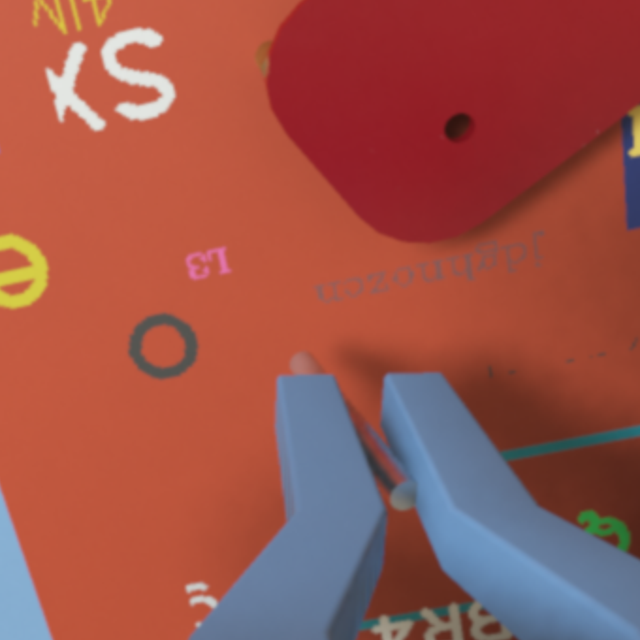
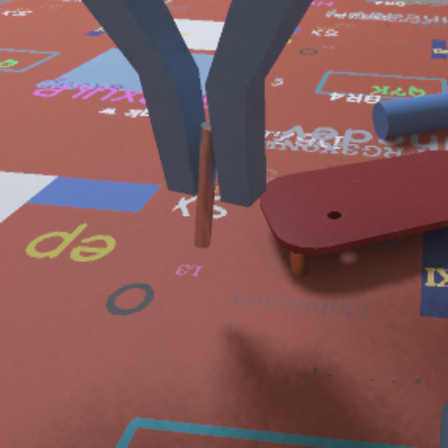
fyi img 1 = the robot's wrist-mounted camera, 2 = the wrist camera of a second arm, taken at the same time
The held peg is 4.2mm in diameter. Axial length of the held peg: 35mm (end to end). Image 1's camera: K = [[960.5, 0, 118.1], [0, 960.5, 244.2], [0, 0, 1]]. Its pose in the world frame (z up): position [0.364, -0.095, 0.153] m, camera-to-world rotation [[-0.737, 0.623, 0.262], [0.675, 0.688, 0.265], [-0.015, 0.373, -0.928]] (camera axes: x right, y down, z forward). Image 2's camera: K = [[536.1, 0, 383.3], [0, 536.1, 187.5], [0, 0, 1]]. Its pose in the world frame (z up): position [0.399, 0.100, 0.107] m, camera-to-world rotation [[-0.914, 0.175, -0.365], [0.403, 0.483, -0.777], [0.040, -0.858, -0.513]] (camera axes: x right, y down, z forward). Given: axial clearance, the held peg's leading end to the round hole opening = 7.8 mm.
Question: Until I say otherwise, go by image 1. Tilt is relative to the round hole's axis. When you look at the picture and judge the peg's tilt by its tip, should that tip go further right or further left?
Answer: The tip should go further right.
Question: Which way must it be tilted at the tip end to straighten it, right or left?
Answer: right
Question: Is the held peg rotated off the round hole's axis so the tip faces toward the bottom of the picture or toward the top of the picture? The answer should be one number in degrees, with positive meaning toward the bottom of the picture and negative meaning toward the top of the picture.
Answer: 1
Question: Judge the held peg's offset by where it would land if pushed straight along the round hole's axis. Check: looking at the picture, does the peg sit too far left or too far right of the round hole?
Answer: Too far left
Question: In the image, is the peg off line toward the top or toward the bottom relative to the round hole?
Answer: Toward the bottom
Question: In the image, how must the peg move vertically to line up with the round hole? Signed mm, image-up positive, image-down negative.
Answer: +35.9 mm
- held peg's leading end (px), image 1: (302, 363)
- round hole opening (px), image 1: (459, 128)
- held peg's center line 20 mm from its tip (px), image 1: (354, 429)
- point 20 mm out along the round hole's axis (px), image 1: (507, 167)
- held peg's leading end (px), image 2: (202, 243)
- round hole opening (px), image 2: (334, 215)
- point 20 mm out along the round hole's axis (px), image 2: (333, 159)
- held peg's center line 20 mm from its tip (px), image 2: (206, 181)
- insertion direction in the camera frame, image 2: [-0.04, 0.86, 0.51]
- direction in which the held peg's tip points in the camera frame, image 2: [-0.23, 0.81, 0.54]
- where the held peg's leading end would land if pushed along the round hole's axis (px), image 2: (206, 266)
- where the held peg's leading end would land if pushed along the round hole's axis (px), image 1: (294, 340)
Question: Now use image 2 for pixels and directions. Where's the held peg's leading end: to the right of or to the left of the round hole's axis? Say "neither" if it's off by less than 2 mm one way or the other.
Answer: left
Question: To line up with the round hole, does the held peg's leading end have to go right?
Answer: yes
